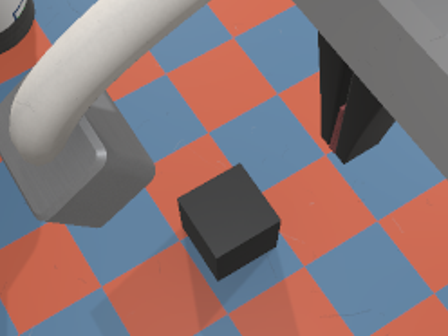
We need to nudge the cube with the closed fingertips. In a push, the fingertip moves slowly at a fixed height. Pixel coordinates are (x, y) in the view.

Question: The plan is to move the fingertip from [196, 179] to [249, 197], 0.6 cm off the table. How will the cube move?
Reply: It slides, and turns clockwise by about 30° (seen from above).
